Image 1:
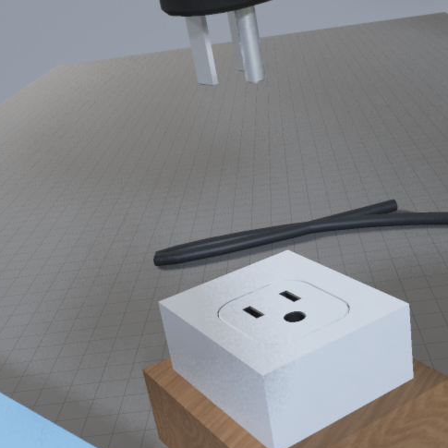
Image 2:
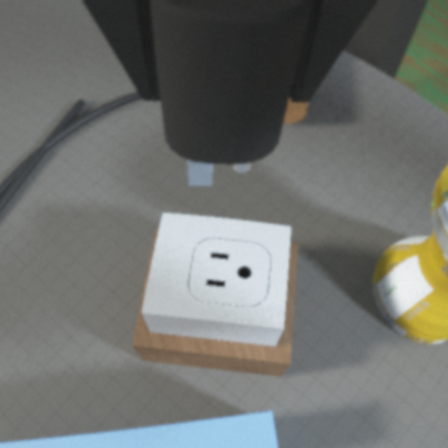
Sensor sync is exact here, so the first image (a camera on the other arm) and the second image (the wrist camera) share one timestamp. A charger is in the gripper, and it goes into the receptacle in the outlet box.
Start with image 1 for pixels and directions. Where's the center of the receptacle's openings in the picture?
(282, 309)
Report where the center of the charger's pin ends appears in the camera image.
(241, 79)
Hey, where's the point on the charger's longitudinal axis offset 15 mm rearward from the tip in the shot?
(230, 16)
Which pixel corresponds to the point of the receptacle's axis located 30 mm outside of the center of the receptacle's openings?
(268, 208)
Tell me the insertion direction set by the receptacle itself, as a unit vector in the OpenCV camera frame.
[0.13, 0.90, 0.43]
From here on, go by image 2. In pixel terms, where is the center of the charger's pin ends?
(220, 166)
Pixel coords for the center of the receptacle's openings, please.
(230, 270)
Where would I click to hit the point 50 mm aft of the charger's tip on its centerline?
(229, 11)
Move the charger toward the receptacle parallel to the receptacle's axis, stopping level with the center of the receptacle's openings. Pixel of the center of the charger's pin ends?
(218, 268)
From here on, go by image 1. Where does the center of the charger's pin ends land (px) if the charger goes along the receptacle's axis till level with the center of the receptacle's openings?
(273, 303)
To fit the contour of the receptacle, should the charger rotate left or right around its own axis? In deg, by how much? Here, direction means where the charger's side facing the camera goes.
Left, 7°
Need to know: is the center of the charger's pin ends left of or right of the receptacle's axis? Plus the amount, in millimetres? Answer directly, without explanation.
Left, 2.1 mm
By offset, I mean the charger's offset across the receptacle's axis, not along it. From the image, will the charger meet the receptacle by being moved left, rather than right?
No
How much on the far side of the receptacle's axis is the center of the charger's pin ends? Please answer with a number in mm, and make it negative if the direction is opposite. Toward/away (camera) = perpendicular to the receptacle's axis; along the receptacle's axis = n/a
4.2
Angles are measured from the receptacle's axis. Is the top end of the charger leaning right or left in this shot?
Left.
